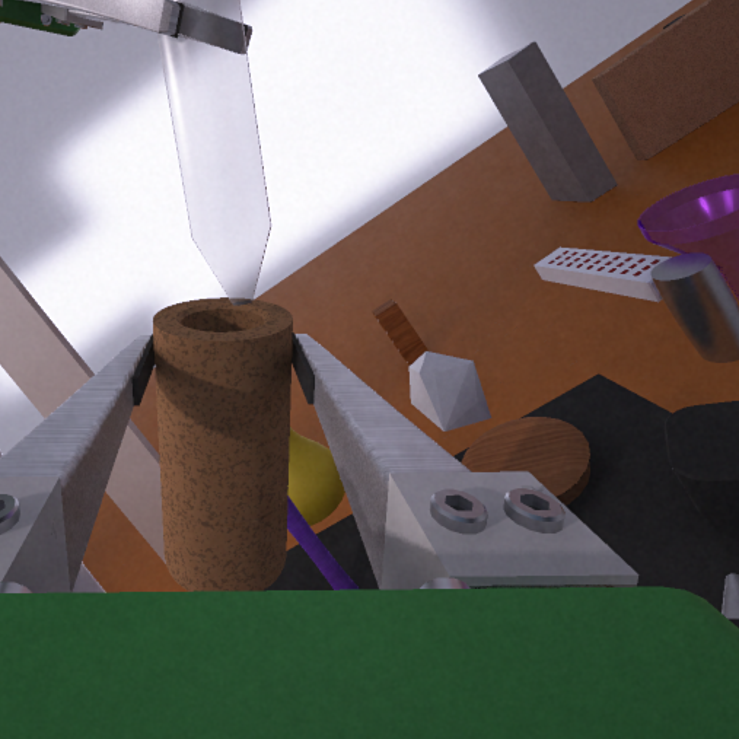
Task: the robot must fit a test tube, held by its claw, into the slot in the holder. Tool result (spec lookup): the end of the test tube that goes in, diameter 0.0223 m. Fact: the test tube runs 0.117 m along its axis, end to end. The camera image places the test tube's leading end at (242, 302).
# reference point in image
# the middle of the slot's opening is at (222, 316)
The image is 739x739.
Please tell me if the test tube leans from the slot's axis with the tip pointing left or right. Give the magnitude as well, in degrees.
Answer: Right, 9°
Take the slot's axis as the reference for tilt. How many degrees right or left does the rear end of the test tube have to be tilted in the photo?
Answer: 9° right.
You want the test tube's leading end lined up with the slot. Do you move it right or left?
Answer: Left
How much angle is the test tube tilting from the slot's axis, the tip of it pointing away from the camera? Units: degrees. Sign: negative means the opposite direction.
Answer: -5
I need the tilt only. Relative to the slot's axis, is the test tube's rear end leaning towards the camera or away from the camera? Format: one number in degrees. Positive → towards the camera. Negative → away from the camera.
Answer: -5
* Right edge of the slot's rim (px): (264, 316)
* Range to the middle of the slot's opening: 13.7 cm
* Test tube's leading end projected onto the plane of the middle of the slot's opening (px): (242, 316)
